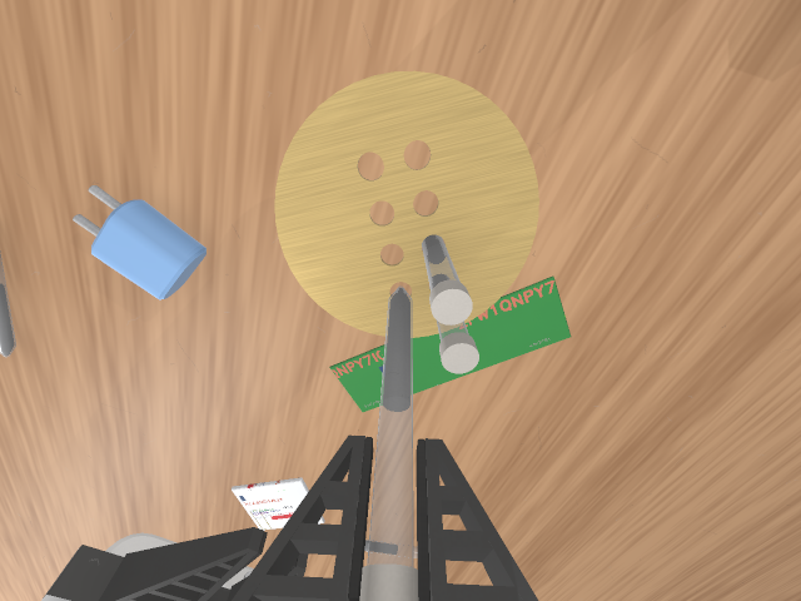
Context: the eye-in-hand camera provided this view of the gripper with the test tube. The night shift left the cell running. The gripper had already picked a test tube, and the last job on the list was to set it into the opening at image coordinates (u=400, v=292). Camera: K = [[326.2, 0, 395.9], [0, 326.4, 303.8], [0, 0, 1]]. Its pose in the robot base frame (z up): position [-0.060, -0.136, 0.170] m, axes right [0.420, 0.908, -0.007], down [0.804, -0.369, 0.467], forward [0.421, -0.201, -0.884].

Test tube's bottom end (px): (400, 288)
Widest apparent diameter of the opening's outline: 22 px
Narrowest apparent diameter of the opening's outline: 20 px
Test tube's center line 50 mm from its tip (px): (396, 398)
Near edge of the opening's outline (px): (400, 281)
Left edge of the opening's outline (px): (389, 292)
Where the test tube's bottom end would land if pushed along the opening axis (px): (400, 277)
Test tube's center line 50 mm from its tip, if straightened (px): (401, 369)

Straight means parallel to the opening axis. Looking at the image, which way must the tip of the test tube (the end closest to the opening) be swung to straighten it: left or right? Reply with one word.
left

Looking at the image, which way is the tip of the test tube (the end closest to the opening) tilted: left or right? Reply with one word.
right

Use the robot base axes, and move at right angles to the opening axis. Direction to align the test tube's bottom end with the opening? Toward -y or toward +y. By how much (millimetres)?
-y, 3 mm

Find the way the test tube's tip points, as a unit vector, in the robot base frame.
[-0.20, 0.12, -0.97]

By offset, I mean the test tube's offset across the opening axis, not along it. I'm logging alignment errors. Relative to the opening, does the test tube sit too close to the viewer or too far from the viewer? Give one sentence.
It sits too close to the viewer.

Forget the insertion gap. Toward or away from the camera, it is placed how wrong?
Too much toward the camera

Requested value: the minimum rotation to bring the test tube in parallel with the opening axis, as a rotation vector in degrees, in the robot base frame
[-7, -11, 0]

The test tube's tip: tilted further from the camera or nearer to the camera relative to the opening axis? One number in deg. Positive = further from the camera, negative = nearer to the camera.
-13

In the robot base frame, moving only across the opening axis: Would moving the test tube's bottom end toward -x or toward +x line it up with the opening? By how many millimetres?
+x, 6 mm

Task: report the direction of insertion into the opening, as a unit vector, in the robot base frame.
[0.00, 0.00, -1.00]
